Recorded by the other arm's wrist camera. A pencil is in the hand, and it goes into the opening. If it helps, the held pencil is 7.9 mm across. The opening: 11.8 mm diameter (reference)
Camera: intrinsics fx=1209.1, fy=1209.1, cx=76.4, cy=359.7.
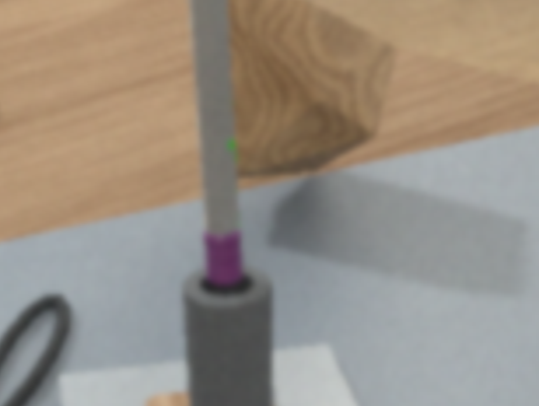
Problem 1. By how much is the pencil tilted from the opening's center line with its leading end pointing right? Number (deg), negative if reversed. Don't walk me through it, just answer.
1

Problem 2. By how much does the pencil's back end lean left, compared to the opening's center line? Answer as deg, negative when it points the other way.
1

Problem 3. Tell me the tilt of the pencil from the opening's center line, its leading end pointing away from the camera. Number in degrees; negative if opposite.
-2

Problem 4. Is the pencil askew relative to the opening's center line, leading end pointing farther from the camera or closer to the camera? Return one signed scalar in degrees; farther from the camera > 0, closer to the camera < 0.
-2

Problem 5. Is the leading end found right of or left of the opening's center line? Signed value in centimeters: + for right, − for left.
-0.03

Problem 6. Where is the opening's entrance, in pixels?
(226, 283)

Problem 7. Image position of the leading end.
(225, 279)

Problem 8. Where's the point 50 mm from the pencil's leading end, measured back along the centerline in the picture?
(210, 44)

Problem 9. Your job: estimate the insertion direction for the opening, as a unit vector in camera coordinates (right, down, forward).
[0.10, 0.85, 0.51]

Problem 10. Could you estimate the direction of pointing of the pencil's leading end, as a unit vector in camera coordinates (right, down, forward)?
[0.12, 0.87, 0.48]

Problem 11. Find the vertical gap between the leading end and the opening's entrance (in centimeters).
0.03 cm

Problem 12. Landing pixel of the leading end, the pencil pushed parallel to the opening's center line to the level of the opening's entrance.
(225, 280)
